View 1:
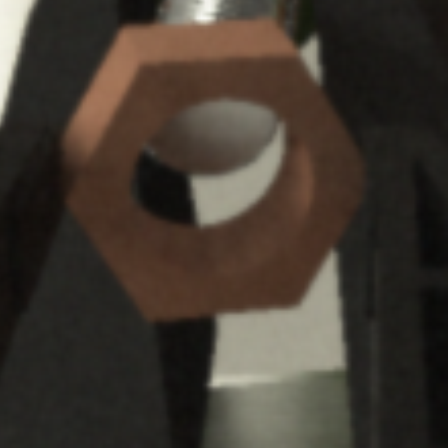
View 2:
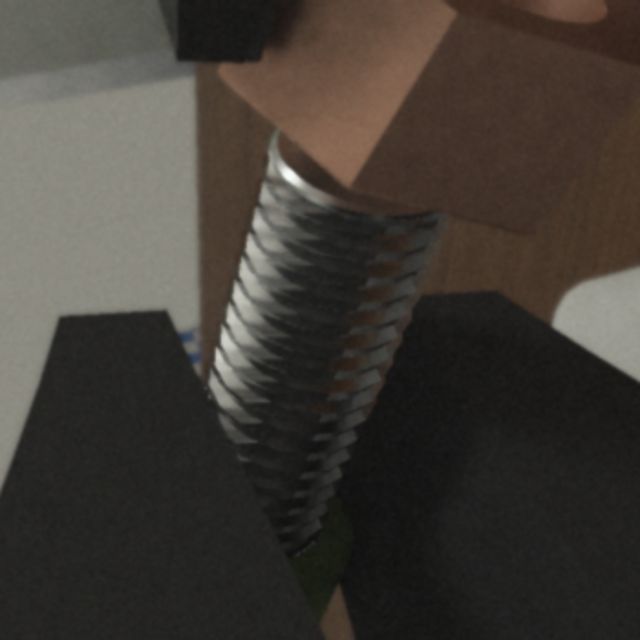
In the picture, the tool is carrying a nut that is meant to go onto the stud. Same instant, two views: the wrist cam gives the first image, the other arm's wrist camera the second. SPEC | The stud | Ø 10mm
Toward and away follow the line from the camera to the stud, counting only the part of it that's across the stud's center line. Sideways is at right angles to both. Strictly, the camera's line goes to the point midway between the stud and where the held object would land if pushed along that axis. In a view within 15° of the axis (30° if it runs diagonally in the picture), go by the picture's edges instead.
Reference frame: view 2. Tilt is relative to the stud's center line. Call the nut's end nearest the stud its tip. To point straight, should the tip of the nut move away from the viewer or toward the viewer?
away
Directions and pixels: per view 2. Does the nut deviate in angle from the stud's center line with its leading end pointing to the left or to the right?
Left
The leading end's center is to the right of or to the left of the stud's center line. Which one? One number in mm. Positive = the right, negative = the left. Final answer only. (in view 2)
0.4
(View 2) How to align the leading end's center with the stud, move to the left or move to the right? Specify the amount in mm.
Left, 0.4 mm
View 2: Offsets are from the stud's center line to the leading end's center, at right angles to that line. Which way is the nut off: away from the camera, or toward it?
toward
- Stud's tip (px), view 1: x=204, y=109
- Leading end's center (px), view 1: x=198, y=144
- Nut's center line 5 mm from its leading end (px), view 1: x=212, y=170
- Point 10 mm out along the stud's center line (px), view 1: x=189, y=168
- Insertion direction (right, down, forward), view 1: [-0.05, -0.49, 0.87]
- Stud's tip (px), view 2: x=367, y=154
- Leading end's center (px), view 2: x=387, y=124
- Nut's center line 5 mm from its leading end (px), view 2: x=446, y=30
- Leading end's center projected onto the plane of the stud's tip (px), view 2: x=371, y=170
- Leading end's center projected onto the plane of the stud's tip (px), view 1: x=202, y=129
